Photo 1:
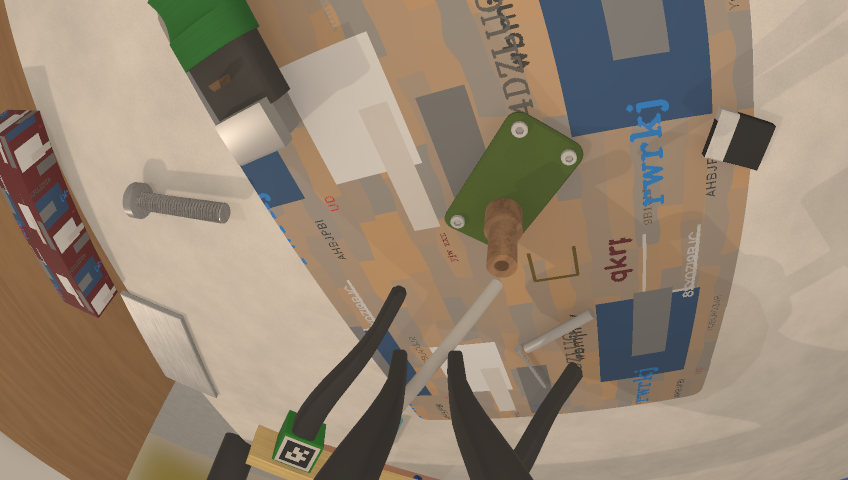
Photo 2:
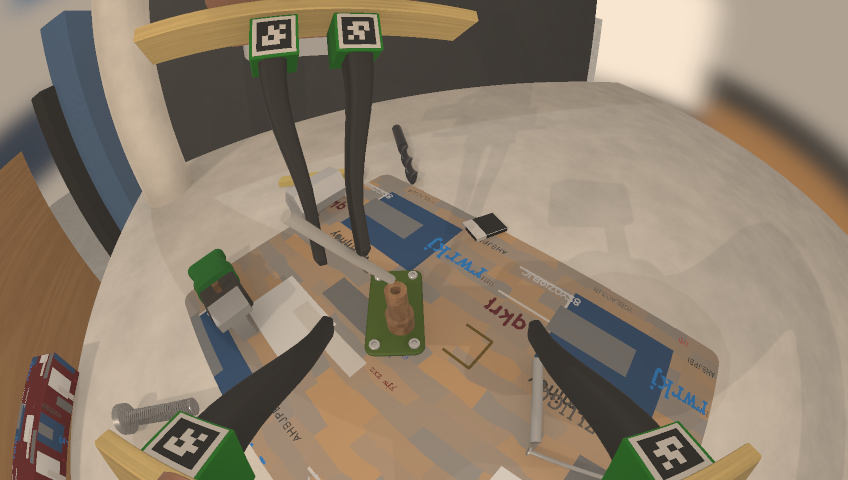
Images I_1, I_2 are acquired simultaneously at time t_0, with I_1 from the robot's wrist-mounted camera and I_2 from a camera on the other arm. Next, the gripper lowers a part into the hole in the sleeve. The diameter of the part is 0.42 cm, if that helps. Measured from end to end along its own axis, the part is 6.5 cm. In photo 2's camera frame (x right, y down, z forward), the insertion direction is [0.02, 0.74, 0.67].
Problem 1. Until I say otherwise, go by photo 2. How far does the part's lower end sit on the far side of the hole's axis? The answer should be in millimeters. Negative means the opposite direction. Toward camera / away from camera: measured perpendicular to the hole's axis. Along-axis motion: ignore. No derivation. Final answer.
0
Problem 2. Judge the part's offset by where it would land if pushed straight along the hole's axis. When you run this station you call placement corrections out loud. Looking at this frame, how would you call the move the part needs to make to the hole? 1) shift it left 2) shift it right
2
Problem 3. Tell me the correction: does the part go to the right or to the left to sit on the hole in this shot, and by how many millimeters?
To the right, 1 millimeter
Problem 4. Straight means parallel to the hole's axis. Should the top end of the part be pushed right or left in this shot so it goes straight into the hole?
Right.
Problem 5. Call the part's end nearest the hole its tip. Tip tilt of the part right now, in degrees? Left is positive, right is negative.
-25°
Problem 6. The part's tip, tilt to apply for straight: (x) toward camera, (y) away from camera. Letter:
x
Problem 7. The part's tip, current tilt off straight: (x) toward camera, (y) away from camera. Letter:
y
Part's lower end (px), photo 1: (497, 283)
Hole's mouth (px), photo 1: (501, 266)
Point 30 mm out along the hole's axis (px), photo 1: (497, 338)
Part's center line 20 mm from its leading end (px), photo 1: (461, 329)
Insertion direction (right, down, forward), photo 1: [0.17, -0.65, 0.74]
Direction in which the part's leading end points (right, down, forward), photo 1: [0.62, -0.64, 0.46]
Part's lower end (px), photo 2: (391, 279)
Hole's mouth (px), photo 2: (395, 289)
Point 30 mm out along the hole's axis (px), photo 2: (387, 242)
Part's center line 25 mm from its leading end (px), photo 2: (360, 261)
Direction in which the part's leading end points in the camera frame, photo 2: [0.37, 0.38, 0.85]
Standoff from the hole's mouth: 8 mm
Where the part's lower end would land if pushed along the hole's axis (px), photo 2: (393, 290)
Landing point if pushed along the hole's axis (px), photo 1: (498, 266)
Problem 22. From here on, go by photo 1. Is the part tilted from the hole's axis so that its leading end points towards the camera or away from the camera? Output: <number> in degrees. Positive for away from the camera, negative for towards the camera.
-9
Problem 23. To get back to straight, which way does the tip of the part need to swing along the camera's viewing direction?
Away from the camera
